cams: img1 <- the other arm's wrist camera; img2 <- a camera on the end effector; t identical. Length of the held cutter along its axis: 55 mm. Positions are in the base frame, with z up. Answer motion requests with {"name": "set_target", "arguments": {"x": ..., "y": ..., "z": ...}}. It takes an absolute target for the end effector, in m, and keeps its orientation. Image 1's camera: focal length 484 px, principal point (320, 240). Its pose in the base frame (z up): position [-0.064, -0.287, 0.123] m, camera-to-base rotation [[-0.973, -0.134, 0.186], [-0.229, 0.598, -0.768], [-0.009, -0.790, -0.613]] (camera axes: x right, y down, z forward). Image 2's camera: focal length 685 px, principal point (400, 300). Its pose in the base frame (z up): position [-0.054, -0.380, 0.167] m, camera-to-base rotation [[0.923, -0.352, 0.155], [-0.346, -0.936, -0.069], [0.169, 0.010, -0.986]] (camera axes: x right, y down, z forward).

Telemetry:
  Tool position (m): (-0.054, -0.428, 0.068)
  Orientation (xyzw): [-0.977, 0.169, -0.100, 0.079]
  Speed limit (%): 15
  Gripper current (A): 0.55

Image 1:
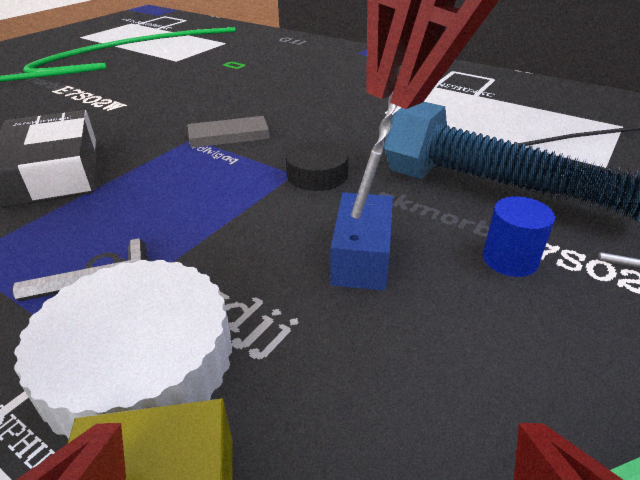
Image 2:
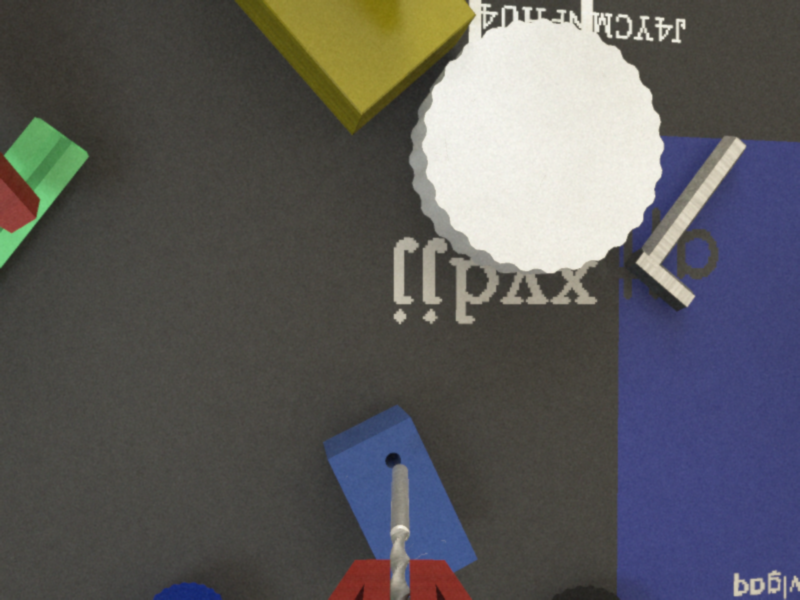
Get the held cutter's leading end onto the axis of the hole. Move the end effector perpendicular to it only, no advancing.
{"name": "set_target", "arguments": {"x": -0.054, "y": -0.428, "z": 0.068}}
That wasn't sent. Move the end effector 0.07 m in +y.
{"name": "set_target", "arguments": {"x": -0.054, "y": -0.358, "z": 0.068}}
